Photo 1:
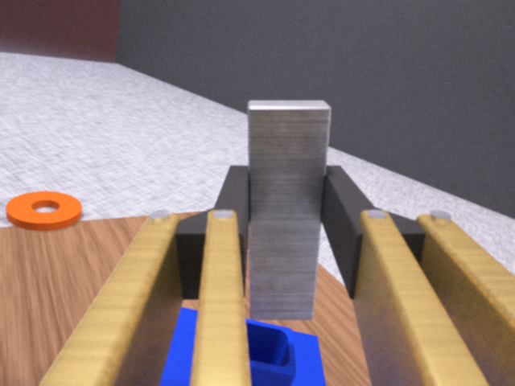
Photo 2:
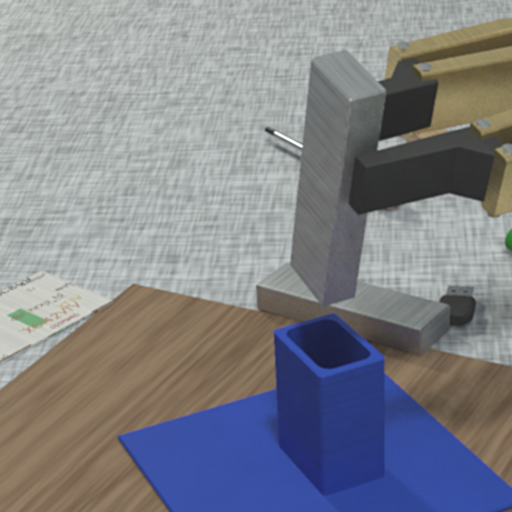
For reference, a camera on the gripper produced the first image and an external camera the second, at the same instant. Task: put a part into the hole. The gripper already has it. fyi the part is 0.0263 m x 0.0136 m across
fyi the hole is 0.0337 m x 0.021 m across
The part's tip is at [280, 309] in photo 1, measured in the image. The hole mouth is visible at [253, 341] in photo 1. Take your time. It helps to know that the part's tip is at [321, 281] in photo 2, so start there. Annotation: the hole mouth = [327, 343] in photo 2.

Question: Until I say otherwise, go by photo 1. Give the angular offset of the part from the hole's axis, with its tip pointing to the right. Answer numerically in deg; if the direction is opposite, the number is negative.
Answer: 14.1
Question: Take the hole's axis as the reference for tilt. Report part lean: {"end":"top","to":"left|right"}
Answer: {"end":"top","to":"left"}
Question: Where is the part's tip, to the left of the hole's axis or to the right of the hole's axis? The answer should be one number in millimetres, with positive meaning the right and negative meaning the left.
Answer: 6.4
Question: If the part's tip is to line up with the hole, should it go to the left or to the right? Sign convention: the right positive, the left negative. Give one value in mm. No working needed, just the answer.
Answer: -6.4
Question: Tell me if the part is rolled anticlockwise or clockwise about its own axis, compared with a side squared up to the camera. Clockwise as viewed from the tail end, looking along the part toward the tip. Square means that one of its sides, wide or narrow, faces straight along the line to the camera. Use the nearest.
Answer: anticlockwise
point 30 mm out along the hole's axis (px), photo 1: [271, 291]
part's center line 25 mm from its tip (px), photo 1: [282, 260]
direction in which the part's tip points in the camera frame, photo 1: [0.00, 0.91, 0.40]
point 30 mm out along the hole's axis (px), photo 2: [326, 271]
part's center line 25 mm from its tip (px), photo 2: [328, 227]
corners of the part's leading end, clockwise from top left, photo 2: [290, 264], [320, 256], [353, 297], [323, 306]
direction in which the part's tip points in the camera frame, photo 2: [-0.01, 0.68, 0.74]
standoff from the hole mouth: 22.8 mm
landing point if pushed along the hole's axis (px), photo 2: [323, 335]
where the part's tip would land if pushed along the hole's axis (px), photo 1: [266, 346]
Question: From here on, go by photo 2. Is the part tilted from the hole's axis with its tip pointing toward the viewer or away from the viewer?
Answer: away
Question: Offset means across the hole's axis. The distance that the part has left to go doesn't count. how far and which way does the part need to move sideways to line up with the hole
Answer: 1.5 mm right
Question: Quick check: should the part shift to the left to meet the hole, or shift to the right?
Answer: It should shift to the right.
